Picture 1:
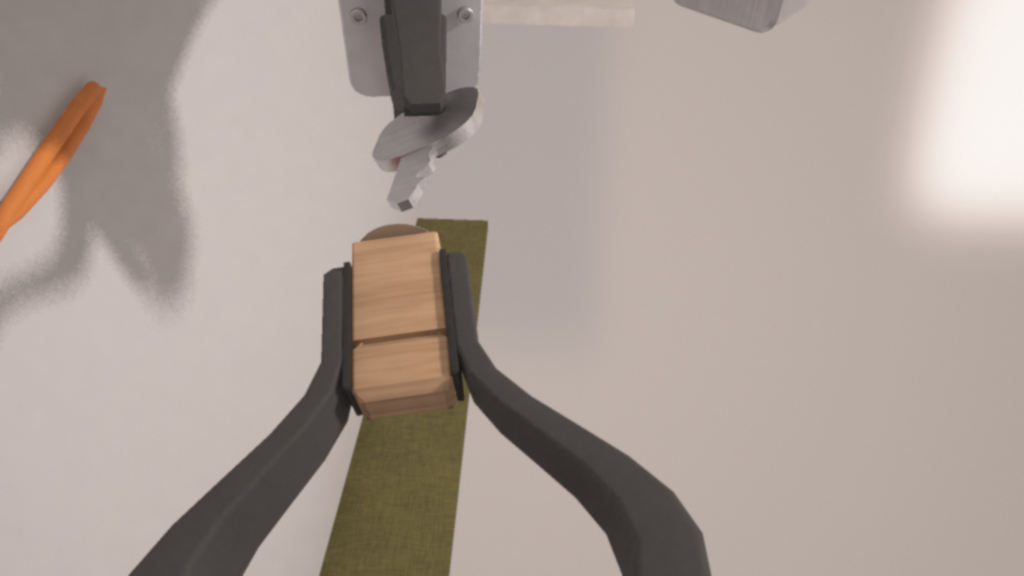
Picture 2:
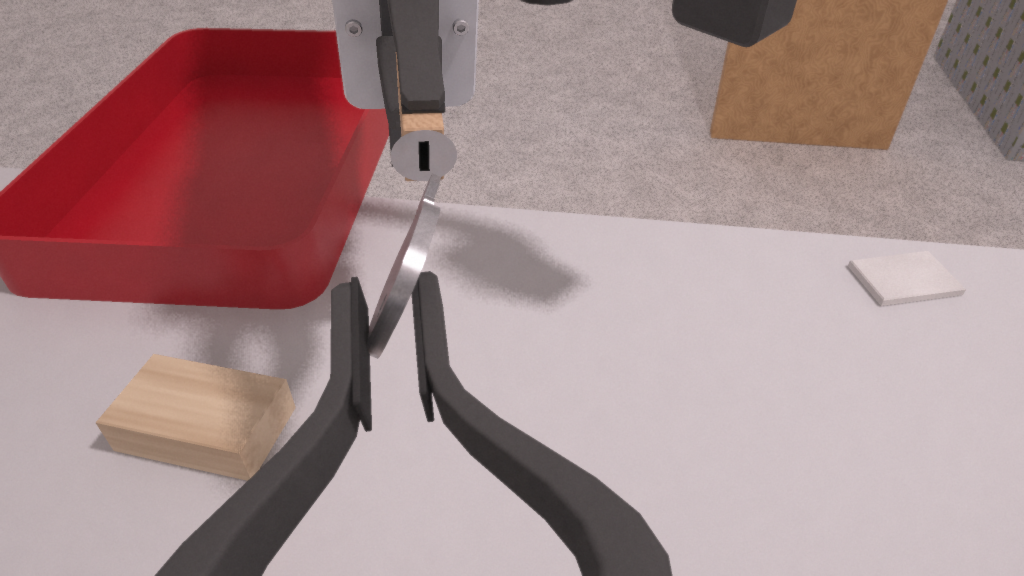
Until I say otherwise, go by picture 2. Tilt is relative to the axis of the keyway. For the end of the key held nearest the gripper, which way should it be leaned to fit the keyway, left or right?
right
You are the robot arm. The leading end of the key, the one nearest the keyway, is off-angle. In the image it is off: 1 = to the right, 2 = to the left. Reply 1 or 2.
1
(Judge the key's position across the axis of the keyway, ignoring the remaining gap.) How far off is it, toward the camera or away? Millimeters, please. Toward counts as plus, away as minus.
+2 mm
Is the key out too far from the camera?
No
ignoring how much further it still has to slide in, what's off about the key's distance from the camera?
it's too close
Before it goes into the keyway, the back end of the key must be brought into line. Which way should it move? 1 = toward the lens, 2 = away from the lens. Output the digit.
2
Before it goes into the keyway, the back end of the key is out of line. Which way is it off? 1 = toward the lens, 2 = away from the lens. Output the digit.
1
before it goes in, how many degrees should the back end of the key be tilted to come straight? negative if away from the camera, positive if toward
-11°
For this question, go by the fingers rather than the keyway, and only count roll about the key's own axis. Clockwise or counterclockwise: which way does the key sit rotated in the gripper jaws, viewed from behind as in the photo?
Clockwise
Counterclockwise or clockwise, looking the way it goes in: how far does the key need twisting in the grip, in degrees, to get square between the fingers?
counterclockwise, 29 degrees
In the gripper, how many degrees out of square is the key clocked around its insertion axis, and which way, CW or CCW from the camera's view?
29° CW
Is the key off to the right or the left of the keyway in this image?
The right
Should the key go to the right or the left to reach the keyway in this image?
The left
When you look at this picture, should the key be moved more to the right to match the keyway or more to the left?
left
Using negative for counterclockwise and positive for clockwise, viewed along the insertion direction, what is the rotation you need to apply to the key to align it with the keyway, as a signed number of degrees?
-21°
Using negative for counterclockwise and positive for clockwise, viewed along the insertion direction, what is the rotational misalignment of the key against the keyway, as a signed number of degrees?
+21°
